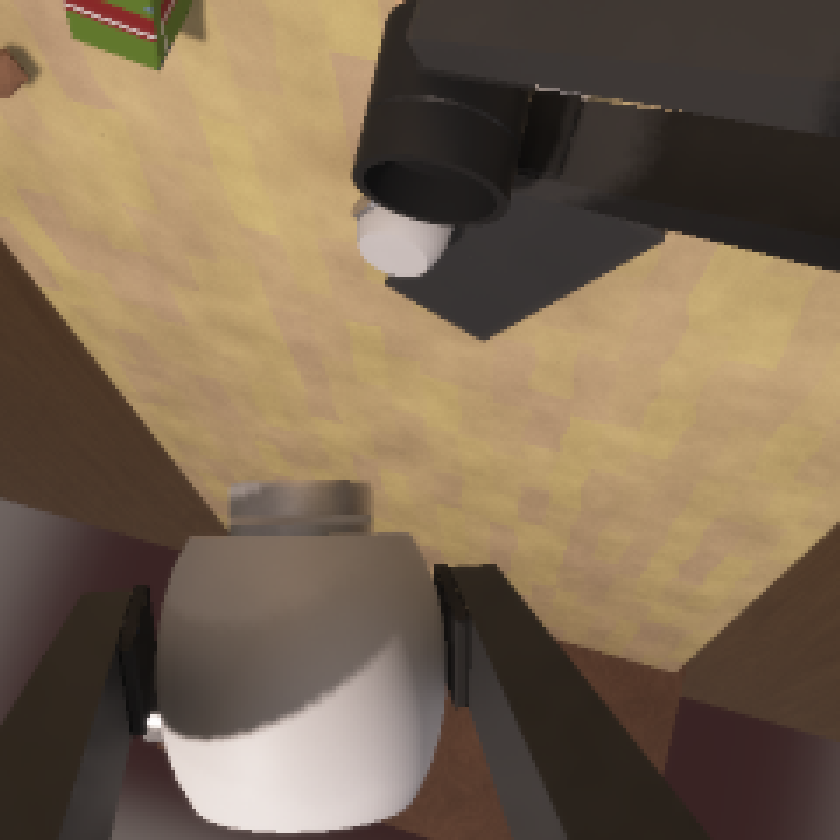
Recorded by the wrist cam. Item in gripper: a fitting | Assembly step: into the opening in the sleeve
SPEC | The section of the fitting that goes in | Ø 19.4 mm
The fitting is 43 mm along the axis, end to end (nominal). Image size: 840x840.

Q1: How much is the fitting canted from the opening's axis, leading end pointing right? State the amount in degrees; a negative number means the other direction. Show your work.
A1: Leading end at (300, 483)
30 mm back along its center line: (304, 703)
If it were straight, that would be at (252, 700)
The difference has a component of 50.9 px right
At about 7.43 px/mm, that's 50.9 / 7.43 = 6.9 mm
Its rear end leans asin(6.9 / 30) = 13° that way, so its leading end points left
Answer: -13

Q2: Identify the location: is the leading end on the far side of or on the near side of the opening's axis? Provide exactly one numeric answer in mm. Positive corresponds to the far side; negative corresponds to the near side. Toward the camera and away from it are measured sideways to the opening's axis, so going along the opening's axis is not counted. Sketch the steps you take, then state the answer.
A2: Leading end at (300, 483), opening at (429, 193)
Gap along the axis ≈ 47.4 mm
Pushed straight in, it lands at (374, 150)
Its miss has a component of 27.7 px to the near side
Scale that way ≈ 2.88 px/mm
Offset = 27.7 / 2.88 = 9.6 mm
Answer: -9.6

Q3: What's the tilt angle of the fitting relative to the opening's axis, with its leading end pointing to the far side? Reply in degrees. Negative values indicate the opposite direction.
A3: -2

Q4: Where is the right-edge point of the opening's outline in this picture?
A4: (495, 209)

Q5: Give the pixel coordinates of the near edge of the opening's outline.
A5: (438, 164)

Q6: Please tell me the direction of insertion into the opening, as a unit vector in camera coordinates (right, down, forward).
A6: [0.21, -0.98, 0.06]

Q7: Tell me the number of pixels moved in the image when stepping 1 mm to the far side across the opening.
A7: 2.7

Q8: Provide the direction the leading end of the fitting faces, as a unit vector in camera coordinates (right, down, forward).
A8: [-0.01, -1.00, 0.00]

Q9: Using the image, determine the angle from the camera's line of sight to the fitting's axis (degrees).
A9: 87°

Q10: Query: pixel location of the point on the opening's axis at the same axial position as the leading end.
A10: (362, 501)

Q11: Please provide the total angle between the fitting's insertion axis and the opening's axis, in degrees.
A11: 13°
